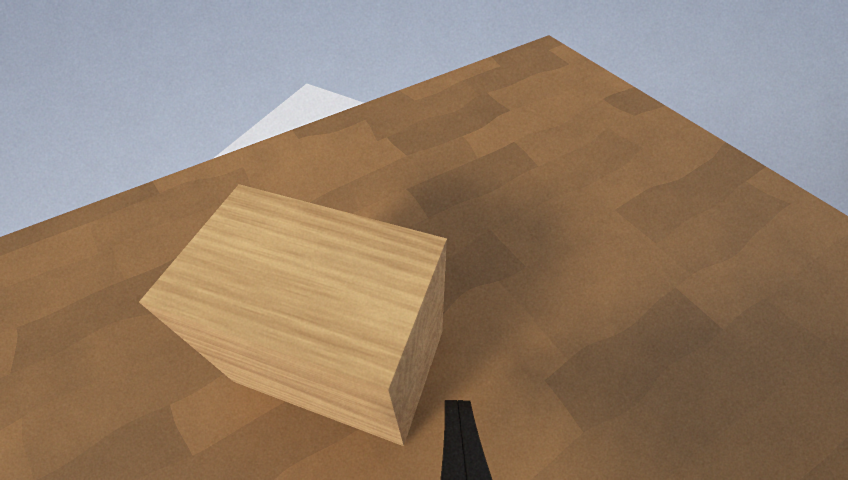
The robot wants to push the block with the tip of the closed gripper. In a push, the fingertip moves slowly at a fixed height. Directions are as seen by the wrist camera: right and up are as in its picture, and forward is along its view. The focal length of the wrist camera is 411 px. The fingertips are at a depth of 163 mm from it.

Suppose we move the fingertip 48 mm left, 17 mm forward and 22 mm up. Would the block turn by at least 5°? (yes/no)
no
